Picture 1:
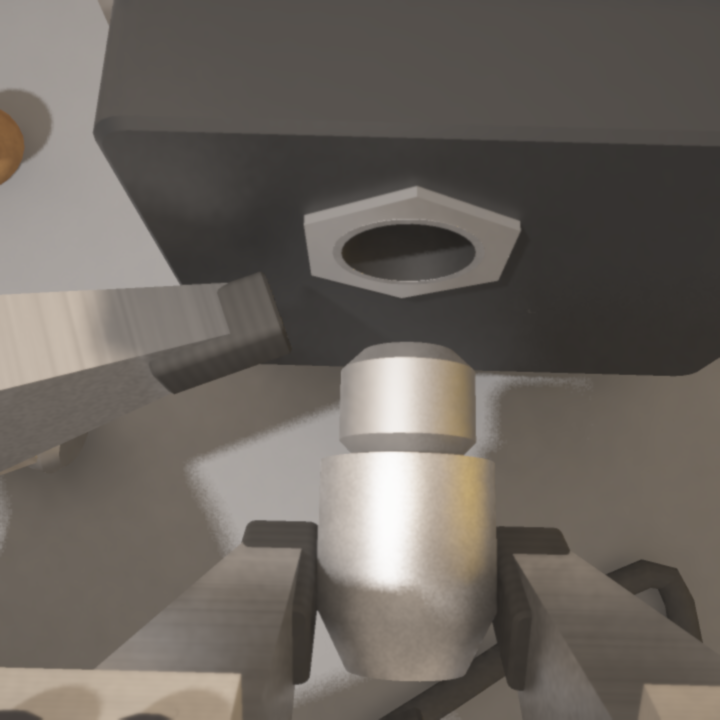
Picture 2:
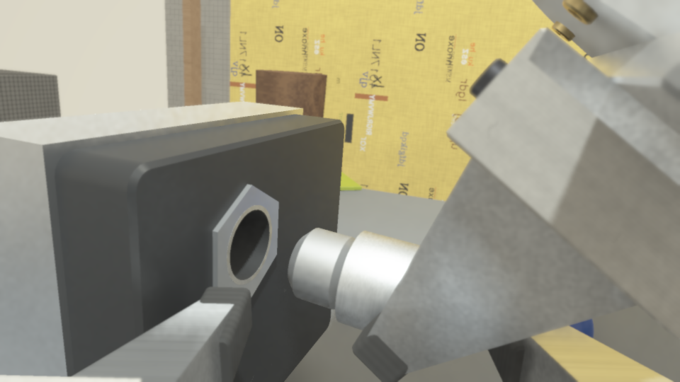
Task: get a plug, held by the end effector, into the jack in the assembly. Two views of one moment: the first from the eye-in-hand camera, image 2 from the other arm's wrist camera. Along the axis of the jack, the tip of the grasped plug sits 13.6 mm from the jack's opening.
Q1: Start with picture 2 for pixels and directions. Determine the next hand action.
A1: Swing the plug's rear end 3° toward the top of the picture, pivoting on its leading end. Shift the plug 0.8 mm toward the top of the picture and 0.6 mm to the near side. Then slide it straight in.
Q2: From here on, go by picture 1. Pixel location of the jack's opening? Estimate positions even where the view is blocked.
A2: (408, 254)
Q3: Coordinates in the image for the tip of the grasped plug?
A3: (408, 354)
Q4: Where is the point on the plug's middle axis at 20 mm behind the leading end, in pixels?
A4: (406, 511)
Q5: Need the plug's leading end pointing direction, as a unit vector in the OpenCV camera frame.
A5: [0.02, -0.97, 0.24]
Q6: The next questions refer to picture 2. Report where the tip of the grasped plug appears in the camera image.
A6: (299, 259)
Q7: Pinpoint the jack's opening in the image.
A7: (250, 244)
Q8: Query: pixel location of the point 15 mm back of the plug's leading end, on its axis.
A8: (358, 277)
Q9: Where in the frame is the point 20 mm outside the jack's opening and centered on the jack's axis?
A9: (323, 262)
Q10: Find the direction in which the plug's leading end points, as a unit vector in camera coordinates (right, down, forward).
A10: [-0.92, -0.22, 0.33]
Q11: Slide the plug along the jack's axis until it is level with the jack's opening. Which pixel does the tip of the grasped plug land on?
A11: (251, 247)
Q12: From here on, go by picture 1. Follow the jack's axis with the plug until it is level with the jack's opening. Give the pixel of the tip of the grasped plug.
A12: (409, 257)
